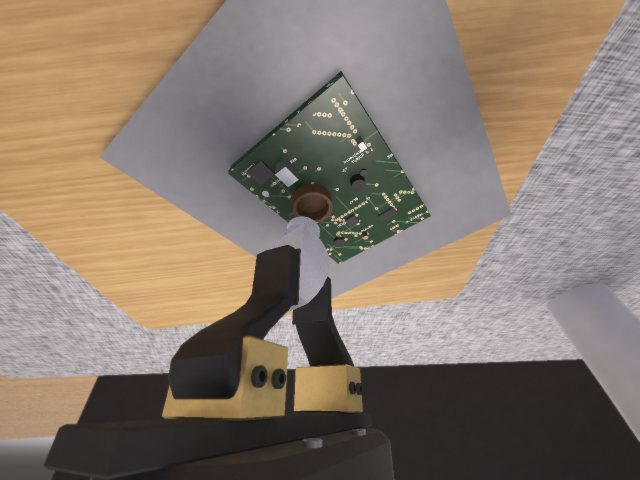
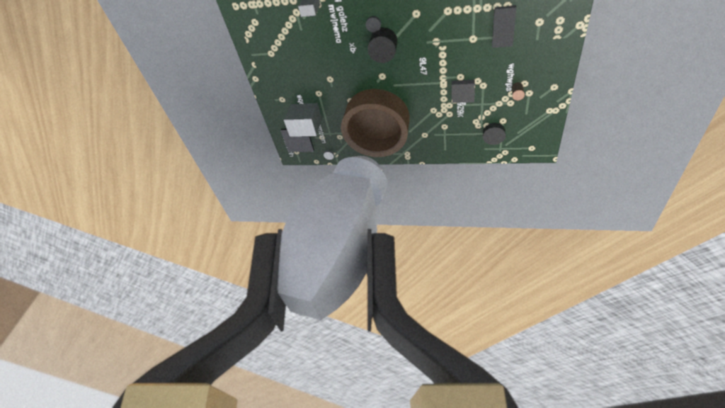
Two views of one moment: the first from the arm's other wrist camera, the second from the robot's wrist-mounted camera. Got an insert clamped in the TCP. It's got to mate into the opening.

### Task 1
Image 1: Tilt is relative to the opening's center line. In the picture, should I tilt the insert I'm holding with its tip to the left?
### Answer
Yes
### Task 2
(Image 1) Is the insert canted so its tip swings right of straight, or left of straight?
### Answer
Right
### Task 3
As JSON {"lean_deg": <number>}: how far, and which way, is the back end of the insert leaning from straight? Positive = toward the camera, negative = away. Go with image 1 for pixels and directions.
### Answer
{"lean_deg": 8.1}
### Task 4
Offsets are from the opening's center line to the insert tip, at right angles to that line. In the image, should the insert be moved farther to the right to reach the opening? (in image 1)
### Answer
Yes
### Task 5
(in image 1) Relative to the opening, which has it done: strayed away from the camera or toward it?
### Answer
away
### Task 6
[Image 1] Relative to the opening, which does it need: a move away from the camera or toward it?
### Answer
toward
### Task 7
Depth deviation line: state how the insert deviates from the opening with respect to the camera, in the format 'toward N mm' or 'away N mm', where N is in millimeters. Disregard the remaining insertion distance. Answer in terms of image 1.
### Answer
away 1.8 mm
